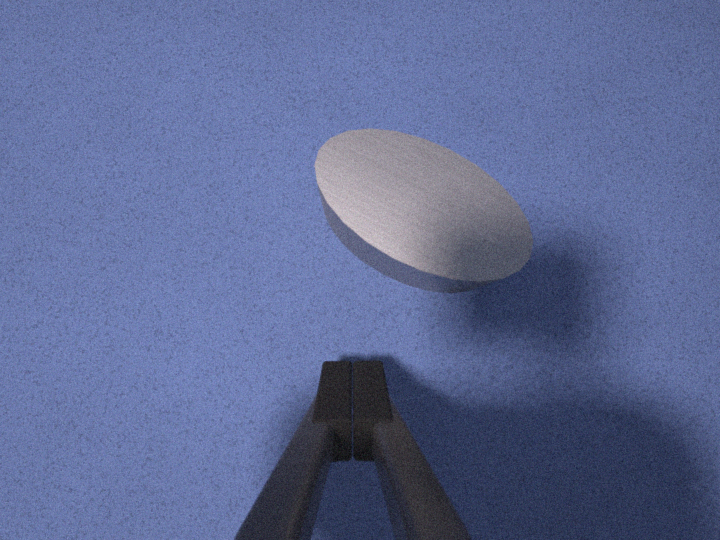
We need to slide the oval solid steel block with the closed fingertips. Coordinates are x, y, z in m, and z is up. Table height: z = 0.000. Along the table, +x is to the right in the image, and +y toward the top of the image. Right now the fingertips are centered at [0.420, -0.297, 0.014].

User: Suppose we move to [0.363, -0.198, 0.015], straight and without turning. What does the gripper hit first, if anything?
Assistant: Nothing
